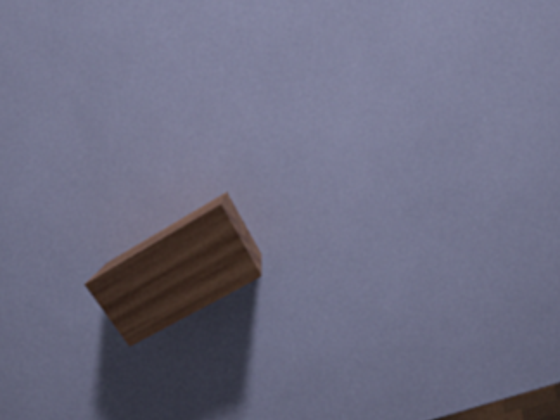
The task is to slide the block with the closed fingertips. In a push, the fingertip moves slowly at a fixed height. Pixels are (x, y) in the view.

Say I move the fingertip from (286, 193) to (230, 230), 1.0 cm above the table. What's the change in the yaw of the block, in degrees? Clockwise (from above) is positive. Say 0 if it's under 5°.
0
